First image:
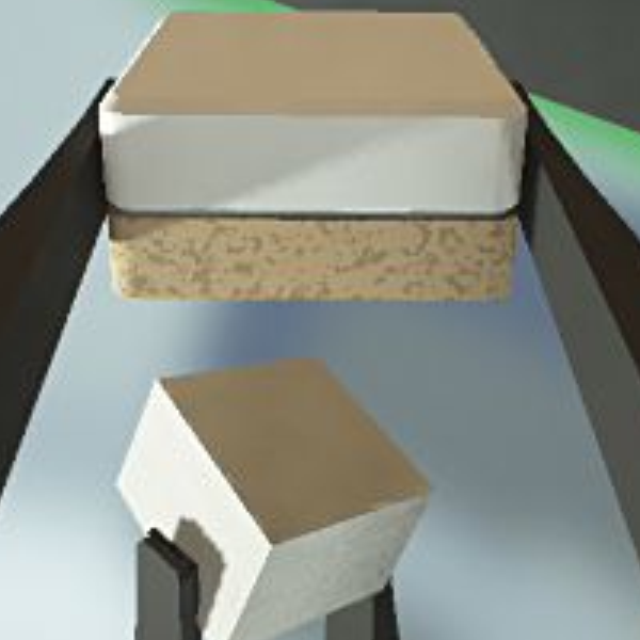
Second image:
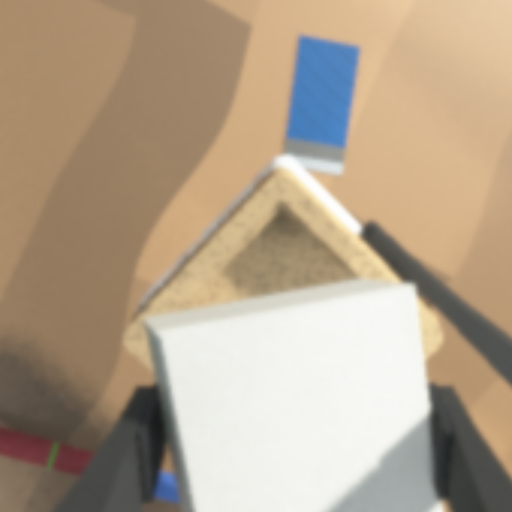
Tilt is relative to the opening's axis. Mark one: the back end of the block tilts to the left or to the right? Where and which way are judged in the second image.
right

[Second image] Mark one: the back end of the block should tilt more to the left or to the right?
left

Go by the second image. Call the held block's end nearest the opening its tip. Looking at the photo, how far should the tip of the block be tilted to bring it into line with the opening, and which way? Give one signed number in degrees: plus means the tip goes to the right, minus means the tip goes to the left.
13°

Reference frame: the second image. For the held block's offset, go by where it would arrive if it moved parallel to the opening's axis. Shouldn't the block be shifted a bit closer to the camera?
No

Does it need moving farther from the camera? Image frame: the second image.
Yes.

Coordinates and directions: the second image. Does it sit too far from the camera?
No.

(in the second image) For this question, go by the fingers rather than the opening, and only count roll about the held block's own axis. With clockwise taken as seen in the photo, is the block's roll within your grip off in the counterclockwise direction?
Yes

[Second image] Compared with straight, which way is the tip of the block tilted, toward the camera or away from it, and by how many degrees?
Away from the camera, 16°

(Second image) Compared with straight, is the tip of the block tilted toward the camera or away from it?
The tip is tilted 16° away from the camera.

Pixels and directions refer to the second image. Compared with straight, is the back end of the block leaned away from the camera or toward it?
Toward the camera

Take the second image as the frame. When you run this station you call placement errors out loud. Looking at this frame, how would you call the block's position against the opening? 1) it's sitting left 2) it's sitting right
1
